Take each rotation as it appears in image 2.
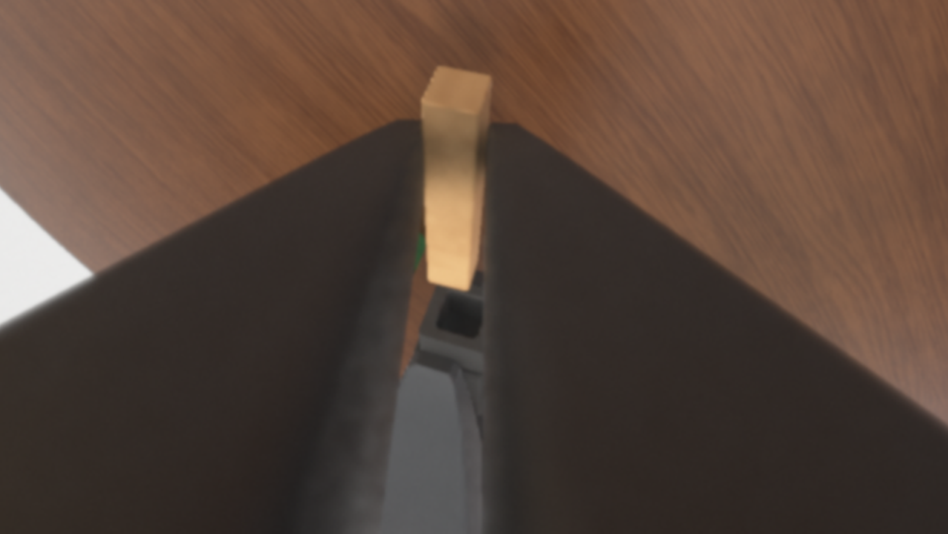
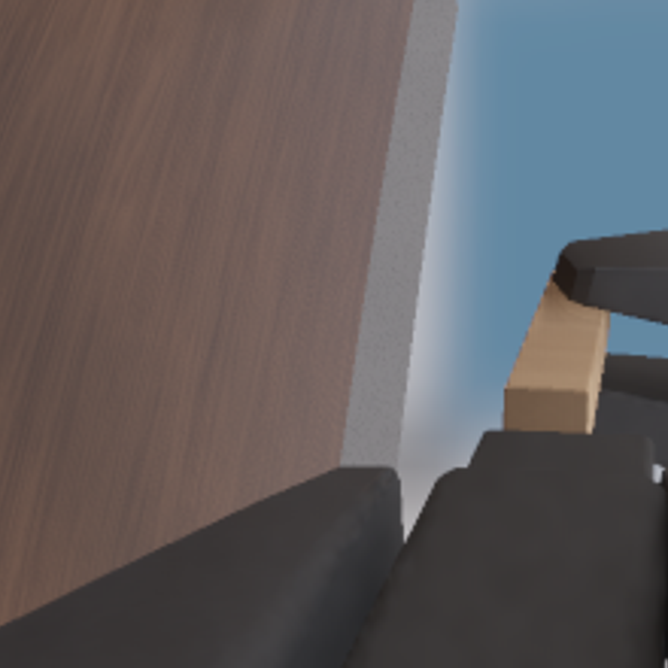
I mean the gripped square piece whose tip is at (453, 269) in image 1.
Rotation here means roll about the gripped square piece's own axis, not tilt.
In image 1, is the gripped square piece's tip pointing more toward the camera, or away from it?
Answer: Away

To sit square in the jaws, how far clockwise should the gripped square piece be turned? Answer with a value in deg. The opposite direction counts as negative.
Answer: 13
